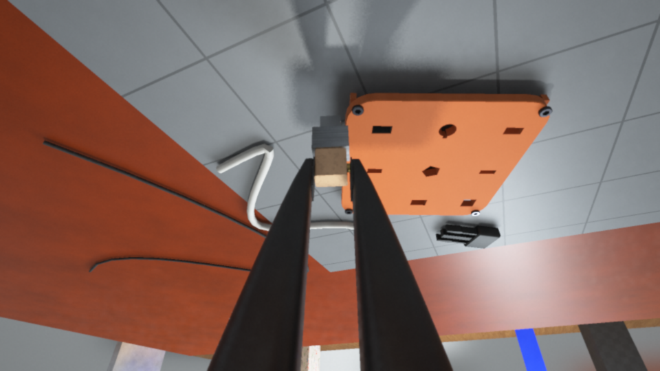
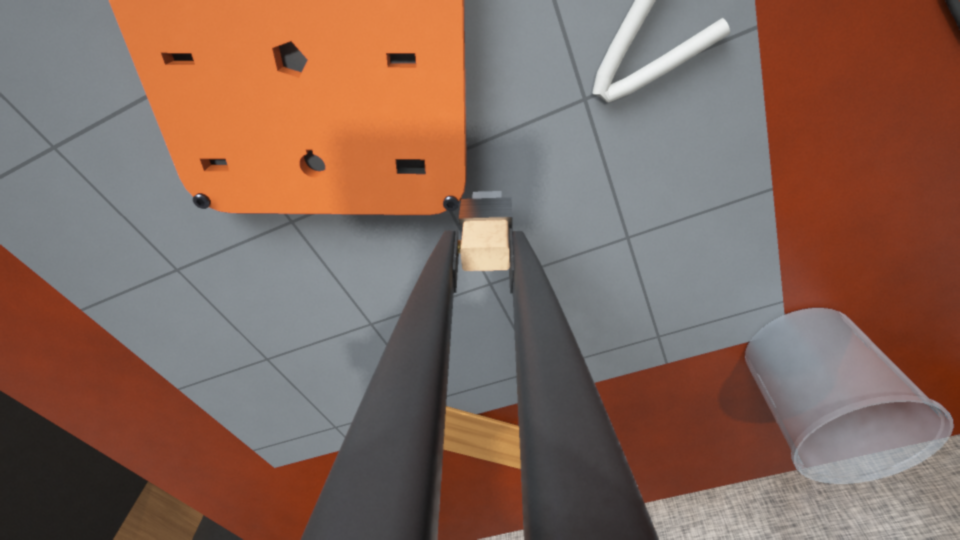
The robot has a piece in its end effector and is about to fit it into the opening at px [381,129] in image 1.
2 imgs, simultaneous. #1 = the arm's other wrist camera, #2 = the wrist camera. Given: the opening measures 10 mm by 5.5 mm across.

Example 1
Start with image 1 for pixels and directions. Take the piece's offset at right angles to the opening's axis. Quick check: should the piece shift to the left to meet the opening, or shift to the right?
It should shift to the right.
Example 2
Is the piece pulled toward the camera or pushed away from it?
pulled
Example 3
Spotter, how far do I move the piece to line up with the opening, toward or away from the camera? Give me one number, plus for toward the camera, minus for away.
-12.5 mm
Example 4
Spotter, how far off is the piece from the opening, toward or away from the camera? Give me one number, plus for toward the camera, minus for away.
+12.5 mm
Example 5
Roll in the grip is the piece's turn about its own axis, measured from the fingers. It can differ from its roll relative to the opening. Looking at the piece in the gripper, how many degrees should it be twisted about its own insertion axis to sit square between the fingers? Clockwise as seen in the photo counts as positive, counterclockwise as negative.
3°
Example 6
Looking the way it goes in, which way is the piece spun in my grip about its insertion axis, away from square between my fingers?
Counterclockwise
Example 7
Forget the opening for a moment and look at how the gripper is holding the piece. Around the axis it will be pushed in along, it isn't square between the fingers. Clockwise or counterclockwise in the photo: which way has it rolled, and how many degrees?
counterclockwise, 3 degrees
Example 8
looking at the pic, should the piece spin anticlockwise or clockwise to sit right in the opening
clockwise
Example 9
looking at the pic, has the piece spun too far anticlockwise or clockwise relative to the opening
anticlockwise
